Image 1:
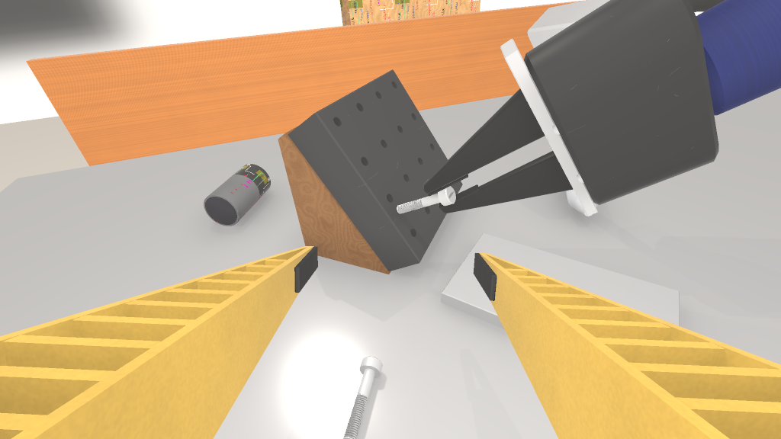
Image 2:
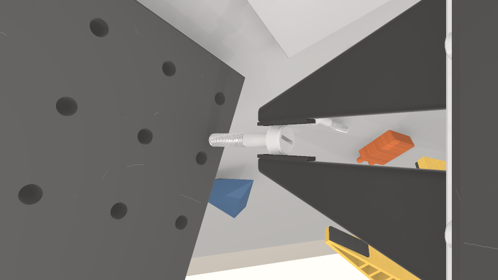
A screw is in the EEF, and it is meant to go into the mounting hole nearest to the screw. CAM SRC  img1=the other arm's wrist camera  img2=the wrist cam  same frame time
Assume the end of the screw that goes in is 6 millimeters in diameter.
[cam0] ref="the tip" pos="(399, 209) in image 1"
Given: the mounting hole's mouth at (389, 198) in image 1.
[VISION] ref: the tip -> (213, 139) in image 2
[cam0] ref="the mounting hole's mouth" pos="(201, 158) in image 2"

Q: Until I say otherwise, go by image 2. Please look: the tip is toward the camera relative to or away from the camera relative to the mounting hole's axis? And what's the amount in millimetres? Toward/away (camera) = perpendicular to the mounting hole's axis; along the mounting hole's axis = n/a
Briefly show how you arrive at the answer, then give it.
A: Image 2: tip at (213, 139), mounting hole at (201, 158)
Image 1: tip at (399, 209), mounting hole at (389, 198)
Let g be the gap along the axis, d the offset away from image 2's camera, and s the offset downward in image 2
s ≈ -8.8 mm
In image 2 it looks 3.8 mm out along the axis: 0.62 g + 0.79 d + 0.04 s = 3.8
In image 1 it looks 2.5 mm out along the axis: 0.8 g - 0.53 d - 0.29 s = 2.5
Solving: g = 2.2 mm, d = 3.5 mm
So: 3.5 mm away
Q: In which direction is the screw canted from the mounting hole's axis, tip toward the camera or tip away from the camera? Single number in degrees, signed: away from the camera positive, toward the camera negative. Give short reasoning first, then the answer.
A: If it were straight, the screw would be seen about 40° from end-on
It's seen about 43° from end-on
Its tail end leans 43 - 40 = 3° away from the camera, so its tip points toward the camera
So: -3
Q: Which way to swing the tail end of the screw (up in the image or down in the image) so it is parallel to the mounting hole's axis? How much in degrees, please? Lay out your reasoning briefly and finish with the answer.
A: Tip at (213, 139)
30 mm back along its center line: (265, 139)
If it were straight, that would be at (262, 144)
The difference has a component of 5.1 px up in the image
At about 2.54 px/mm, that's 5.1 / 2.54 = 2.0 mm
Its tail end leans asin(2.0 / 30) = 4° that way, so its tip points down in the image
So: 4° down
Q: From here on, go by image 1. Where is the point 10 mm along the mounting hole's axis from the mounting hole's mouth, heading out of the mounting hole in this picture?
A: (401, 193)
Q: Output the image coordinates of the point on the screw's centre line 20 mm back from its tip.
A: (423, 202)
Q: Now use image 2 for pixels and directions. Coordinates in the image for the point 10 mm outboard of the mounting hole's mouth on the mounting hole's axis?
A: (215, 160)
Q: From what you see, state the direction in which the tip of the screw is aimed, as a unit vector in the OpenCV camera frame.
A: [-0.76, 0.00, 0.65]
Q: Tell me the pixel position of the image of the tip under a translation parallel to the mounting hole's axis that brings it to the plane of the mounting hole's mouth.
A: (210, 139)
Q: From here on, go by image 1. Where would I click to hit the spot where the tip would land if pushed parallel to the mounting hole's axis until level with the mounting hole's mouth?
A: (396, 210)
